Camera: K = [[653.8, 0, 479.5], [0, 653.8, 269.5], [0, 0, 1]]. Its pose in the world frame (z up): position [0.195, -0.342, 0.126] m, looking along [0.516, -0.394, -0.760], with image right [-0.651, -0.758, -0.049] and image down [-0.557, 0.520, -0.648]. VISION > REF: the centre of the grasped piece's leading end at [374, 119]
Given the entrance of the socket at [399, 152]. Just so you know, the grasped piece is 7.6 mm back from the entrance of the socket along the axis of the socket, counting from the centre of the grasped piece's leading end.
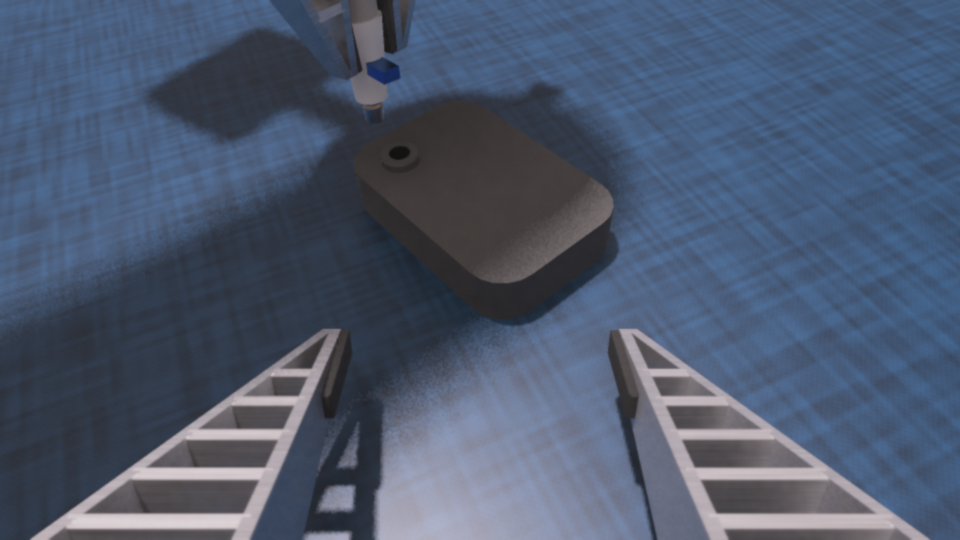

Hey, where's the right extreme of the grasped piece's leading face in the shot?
[384, 117]
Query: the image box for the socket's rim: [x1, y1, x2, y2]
[388, 145, 410, 159]
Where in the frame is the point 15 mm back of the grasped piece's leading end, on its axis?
[366, 63]
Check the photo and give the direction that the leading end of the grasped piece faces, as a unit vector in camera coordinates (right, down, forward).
[0.03, 0.75, 0.66]
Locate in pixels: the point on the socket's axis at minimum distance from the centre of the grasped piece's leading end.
[395, 129]
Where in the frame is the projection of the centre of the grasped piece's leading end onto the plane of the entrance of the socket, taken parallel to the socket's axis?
[379, 142]
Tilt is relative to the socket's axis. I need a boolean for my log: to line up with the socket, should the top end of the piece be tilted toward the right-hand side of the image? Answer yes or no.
no
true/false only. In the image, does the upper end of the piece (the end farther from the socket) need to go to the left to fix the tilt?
true
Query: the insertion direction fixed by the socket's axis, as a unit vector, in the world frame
[0.00, 0.00, -1.00]
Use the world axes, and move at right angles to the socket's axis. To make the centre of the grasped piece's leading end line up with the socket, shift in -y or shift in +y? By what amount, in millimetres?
1.3 mm -y
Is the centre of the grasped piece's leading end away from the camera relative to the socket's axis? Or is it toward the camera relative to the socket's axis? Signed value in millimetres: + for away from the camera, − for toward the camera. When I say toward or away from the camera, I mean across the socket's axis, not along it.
5.7
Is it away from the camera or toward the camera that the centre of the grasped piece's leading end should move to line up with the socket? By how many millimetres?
5.7 mm toward
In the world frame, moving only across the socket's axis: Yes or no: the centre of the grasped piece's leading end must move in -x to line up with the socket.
Yes
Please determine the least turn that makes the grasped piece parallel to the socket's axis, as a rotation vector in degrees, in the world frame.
[-6, -6, 0]
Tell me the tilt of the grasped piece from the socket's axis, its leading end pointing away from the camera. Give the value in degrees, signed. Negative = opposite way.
-8
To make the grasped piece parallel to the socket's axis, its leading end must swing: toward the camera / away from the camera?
Away
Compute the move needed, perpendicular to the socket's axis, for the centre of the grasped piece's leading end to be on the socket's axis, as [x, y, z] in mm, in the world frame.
[-7.2, -1.3, 0.0]
